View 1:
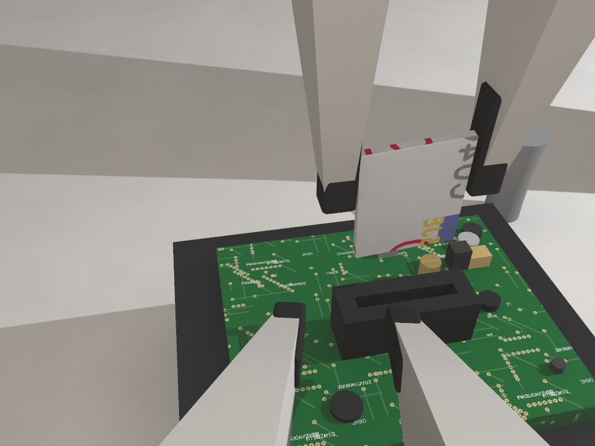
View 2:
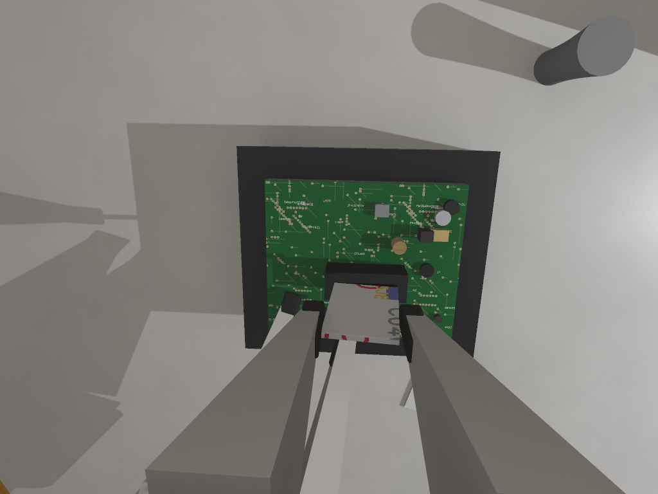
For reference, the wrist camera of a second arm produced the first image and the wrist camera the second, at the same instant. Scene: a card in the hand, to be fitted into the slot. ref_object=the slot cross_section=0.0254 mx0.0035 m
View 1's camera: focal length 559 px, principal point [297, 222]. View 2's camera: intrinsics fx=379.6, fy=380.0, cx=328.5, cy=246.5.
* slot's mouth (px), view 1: [406, 294]
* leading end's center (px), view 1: [403, 245]
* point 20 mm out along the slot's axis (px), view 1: [417, 232]
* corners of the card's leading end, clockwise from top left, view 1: [353, 251], [450, 233], [453, 239], [355, 258]
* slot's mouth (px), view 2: [365, 287]
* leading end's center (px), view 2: [365, 287]
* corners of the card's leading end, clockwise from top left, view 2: [334, 282], [398, 287], [397, 292], [334, 287]
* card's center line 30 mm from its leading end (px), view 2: [360, 335]
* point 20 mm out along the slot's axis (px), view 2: [367, 307]
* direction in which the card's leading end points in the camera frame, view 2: [0.15, -0.40, 0.91]
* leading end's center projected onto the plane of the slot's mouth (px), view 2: [364, 276]
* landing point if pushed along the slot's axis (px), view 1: [397, 281]

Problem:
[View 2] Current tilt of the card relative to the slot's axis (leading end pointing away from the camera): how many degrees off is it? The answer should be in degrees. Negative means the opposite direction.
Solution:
-8

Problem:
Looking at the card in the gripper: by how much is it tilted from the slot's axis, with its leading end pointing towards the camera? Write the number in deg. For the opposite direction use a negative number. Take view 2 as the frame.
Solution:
8

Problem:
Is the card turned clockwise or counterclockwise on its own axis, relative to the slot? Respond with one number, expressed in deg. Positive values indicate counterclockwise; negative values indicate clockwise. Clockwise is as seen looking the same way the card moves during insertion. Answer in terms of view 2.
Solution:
0

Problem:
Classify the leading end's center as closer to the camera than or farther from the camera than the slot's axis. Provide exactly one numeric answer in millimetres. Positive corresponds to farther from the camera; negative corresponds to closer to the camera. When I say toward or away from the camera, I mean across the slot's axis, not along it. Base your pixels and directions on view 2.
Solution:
-4.9

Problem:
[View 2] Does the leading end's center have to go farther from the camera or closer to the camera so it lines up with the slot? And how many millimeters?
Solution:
farther, 4.9 mm

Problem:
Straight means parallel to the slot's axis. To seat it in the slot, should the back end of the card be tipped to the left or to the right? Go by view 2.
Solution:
right

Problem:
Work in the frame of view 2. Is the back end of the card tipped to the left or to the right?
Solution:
left
